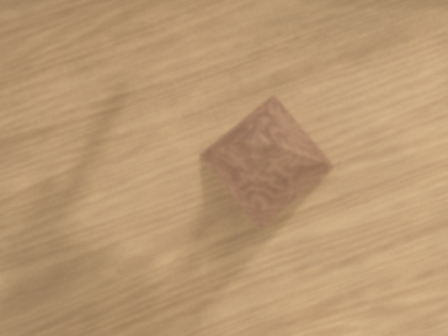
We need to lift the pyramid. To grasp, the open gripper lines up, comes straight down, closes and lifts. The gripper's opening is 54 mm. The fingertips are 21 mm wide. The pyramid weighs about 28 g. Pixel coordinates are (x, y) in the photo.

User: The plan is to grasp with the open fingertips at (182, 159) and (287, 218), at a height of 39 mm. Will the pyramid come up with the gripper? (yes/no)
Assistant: no
